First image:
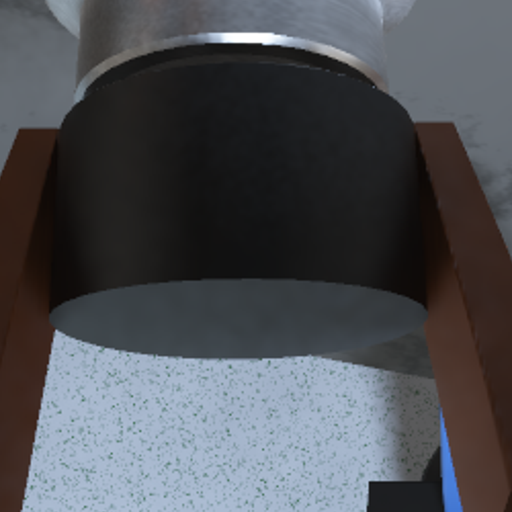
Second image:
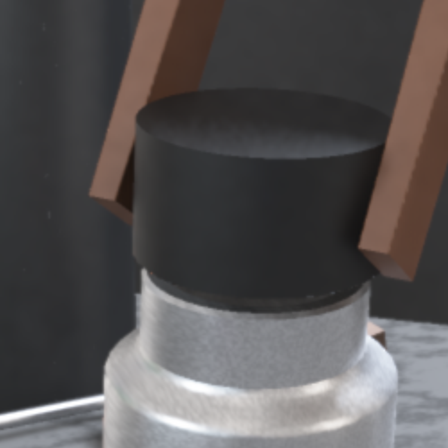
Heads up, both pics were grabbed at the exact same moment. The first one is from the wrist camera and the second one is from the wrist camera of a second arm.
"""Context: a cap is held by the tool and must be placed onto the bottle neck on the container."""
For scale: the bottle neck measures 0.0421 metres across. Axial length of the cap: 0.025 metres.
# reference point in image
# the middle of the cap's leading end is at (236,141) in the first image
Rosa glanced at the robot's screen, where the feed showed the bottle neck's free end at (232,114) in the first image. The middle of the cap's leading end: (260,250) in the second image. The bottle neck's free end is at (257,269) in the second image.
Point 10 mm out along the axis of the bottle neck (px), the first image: (232,184)
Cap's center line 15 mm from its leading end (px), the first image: (237,250)
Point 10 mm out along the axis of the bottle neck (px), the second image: (259,218)
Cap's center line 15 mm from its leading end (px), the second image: (264,172)
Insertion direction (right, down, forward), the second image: [-0.06, 0.97, 0.23]
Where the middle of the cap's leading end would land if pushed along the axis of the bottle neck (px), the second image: (259,270)
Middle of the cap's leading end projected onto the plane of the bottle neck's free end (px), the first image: (236,114)
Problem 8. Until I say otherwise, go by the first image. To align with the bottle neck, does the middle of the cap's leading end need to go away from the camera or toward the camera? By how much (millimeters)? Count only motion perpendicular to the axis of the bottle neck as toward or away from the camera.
0 mm
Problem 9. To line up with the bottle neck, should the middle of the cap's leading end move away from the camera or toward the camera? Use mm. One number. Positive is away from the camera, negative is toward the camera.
0
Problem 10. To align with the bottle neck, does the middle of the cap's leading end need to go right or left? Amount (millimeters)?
1 mm left
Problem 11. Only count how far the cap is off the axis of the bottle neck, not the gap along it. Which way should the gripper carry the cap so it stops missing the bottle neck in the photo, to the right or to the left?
It should carry it to the left.
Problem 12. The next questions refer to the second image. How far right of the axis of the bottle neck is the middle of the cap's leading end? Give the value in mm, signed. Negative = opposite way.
1
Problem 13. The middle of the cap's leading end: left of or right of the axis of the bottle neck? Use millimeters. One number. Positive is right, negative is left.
1
